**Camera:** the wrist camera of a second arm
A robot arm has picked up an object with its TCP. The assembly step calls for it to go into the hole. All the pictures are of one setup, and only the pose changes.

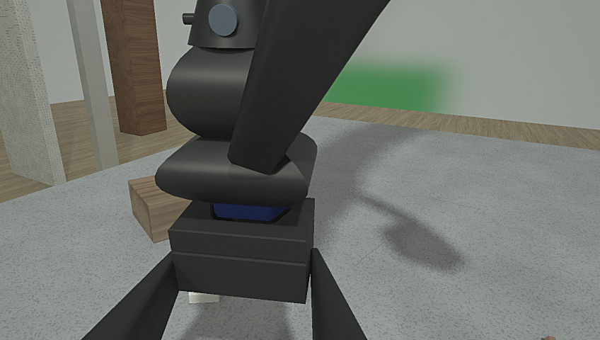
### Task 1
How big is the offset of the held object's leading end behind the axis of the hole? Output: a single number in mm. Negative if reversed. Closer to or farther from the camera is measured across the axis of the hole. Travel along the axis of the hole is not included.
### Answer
0.2
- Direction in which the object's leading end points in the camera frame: [-0.01, 0.91, 0.42]

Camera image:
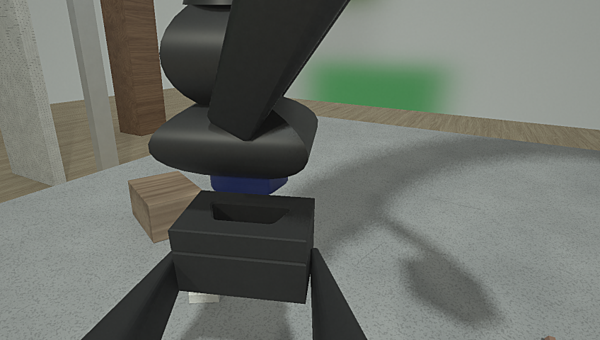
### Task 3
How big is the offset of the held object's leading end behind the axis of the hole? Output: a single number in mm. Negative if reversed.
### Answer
0.0
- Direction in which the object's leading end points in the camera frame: [-0.01, 0.91, 0.42]

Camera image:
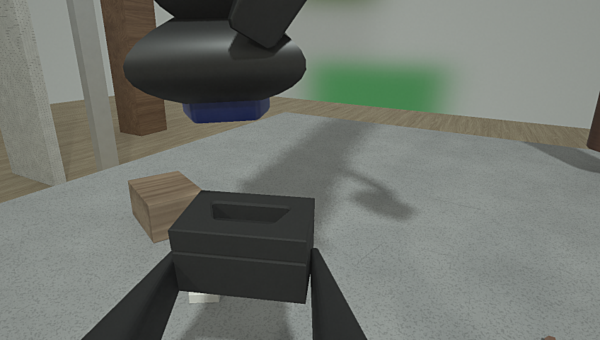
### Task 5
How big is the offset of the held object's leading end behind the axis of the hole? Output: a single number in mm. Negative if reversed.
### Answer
3.2
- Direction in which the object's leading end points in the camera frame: [0.01, 0.88, 0.47]

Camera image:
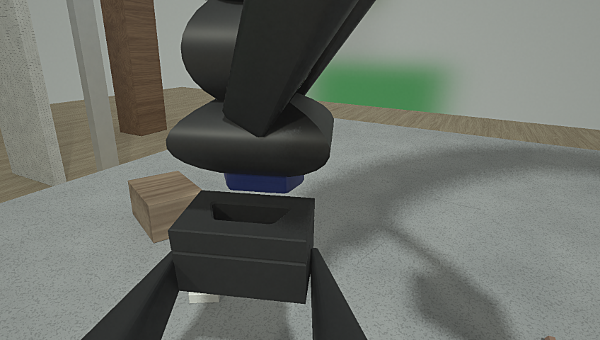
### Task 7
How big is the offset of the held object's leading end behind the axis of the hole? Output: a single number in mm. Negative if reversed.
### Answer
-2.2
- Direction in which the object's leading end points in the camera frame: [-0.01, 0.92, 0.38]

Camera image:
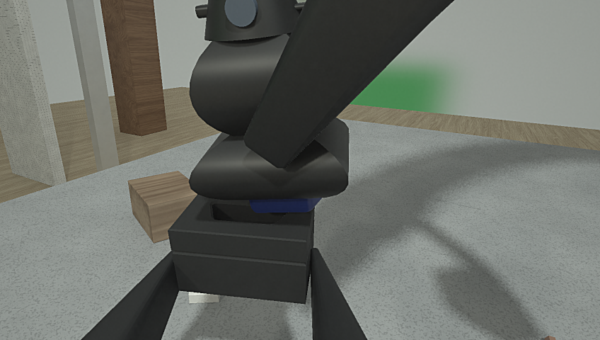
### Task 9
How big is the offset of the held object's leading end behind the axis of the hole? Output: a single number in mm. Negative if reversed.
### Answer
-2.4
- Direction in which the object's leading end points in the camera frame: [0.11, 0.87, 0.49]

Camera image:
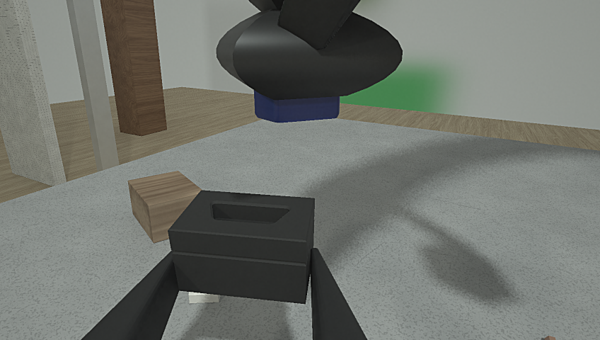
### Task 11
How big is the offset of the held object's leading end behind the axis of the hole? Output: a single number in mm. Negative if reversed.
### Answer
-2.1
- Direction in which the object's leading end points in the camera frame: [0.00, 0.93, 0.36]

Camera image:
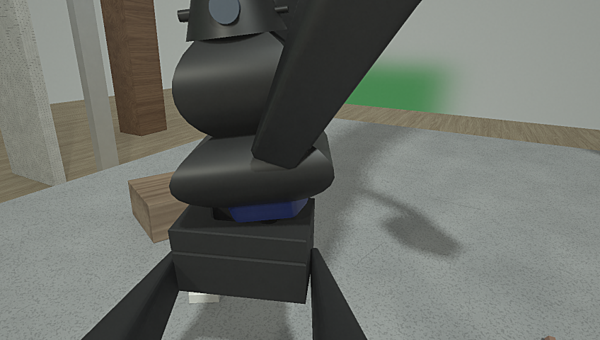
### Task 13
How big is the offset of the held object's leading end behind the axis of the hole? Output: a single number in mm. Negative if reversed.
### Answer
-5.4
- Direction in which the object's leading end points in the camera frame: [0.11, 0.92, 0.37]

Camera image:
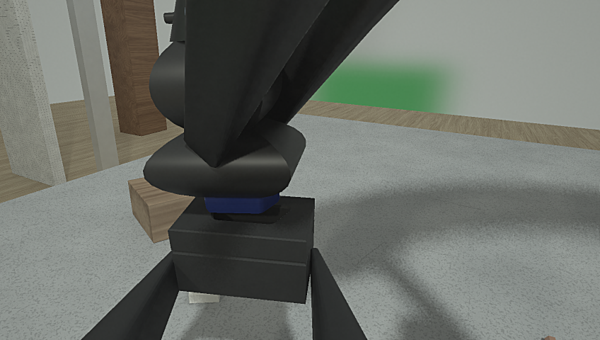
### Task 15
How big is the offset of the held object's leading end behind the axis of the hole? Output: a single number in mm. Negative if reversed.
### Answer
1.9
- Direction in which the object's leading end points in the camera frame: [0.06, 0.93, 0.36]
